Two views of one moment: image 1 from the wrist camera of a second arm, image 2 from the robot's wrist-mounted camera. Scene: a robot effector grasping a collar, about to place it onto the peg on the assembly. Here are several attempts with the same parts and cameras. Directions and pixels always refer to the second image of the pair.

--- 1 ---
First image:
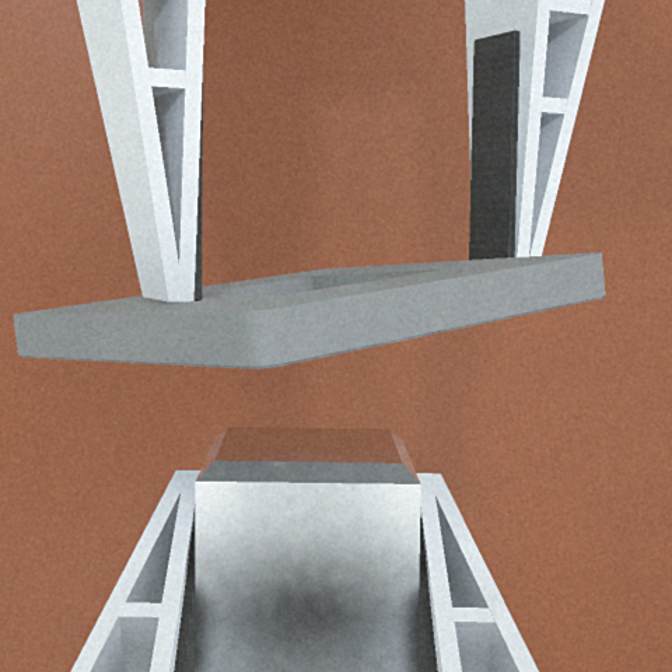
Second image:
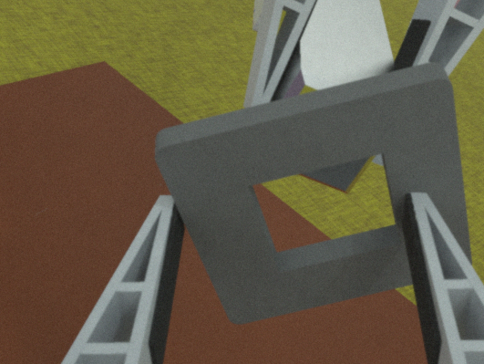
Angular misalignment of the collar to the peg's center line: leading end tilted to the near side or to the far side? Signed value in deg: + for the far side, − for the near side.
-4
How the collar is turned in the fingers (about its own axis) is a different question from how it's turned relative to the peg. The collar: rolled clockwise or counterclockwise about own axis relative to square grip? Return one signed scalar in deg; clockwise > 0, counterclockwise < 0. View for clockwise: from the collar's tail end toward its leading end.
-12
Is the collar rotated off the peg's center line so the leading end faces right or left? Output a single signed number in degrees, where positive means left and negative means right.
6
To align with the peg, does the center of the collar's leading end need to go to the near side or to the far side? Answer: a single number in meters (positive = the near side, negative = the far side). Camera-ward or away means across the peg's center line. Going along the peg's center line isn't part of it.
0.0033
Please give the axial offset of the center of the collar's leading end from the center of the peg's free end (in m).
0.0131

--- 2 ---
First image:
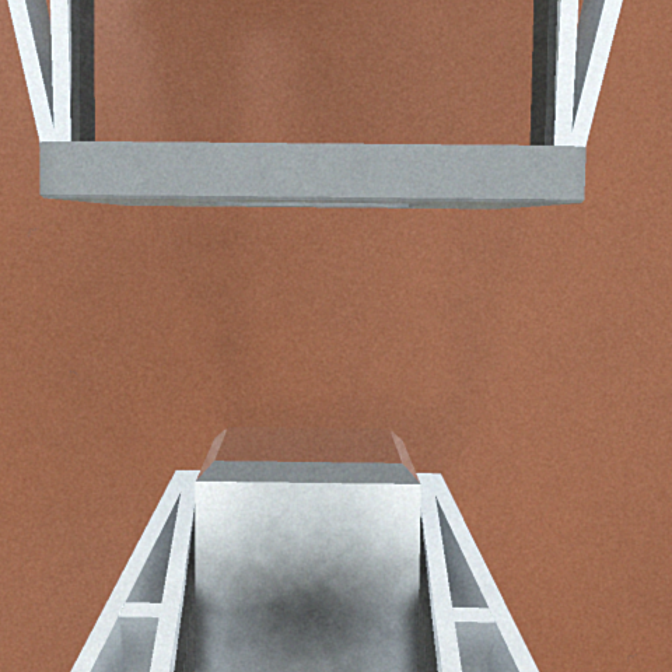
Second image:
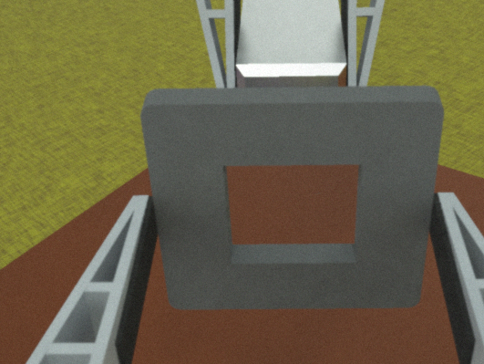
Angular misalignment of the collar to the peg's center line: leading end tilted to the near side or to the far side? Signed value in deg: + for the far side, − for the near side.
0
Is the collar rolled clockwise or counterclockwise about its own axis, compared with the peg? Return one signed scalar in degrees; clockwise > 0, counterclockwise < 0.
0
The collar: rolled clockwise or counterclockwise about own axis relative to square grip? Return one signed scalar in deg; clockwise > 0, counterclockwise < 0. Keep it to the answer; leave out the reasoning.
0
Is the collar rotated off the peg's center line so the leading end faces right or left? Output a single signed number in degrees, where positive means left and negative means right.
0
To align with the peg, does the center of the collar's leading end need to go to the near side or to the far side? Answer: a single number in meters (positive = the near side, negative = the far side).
0.0000
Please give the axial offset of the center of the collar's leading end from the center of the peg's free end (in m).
0.0275

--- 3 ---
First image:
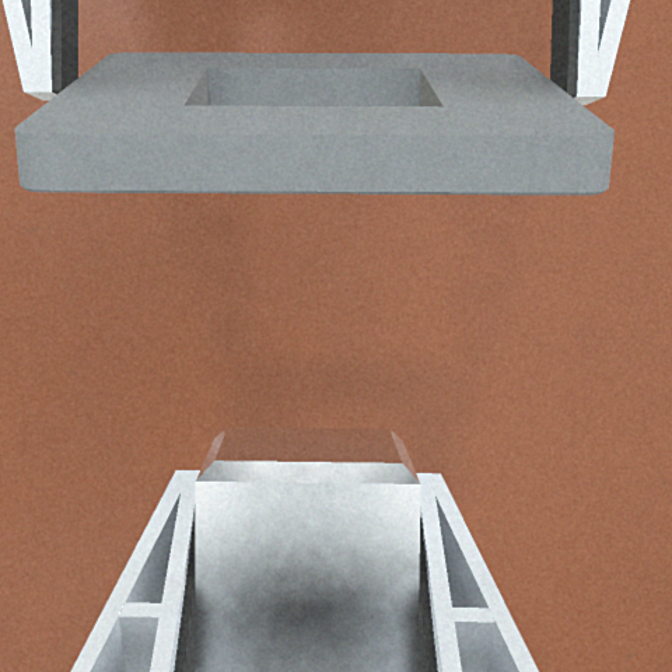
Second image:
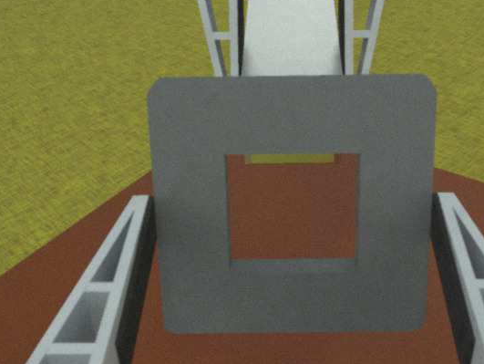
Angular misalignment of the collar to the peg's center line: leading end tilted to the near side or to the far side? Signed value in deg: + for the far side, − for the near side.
16
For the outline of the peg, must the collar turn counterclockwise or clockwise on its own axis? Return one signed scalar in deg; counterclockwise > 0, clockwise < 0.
0
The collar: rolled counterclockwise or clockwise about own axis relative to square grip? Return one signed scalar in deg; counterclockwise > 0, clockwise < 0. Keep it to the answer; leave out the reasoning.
0
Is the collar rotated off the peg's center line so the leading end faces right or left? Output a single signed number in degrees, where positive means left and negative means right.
0
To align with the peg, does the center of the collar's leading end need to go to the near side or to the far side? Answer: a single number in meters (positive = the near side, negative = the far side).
-0.0087
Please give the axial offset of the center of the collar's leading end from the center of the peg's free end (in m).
0.0347
